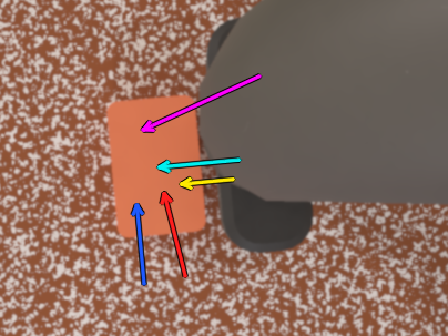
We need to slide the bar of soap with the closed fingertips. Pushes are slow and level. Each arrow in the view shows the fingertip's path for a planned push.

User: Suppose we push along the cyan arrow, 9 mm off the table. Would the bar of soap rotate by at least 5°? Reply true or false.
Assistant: false
